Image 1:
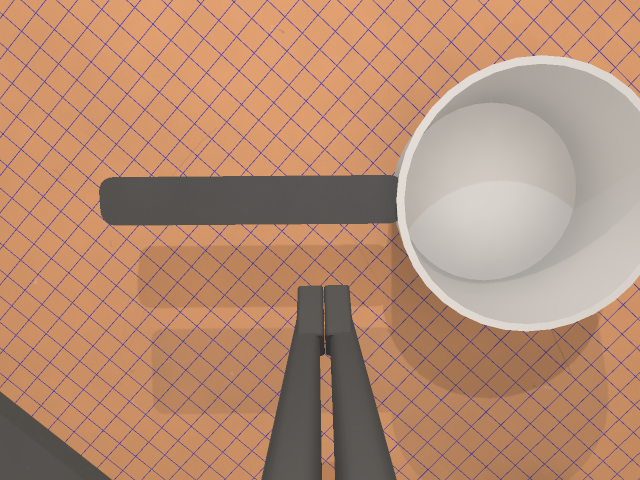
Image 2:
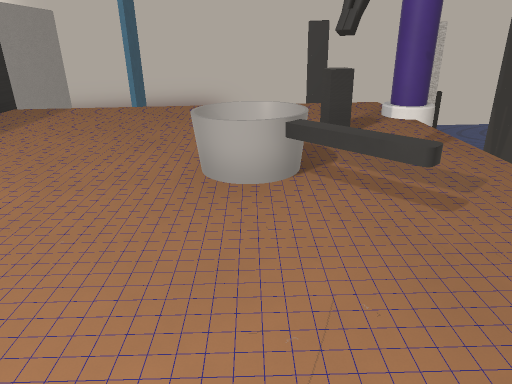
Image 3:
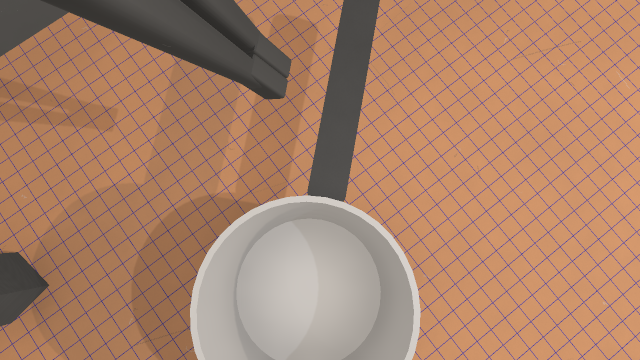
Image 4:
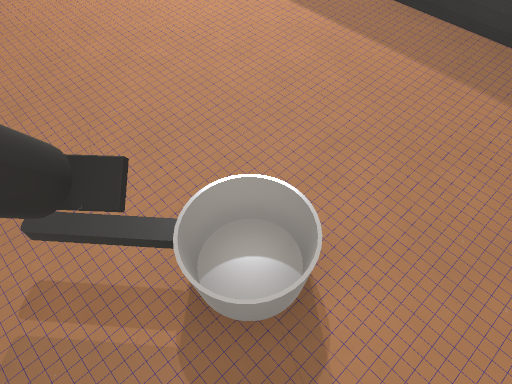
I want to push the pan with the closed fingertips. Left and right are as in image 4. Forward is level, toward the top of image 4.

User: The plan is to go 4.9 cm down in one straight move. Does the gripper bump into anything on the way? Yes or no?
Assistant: No
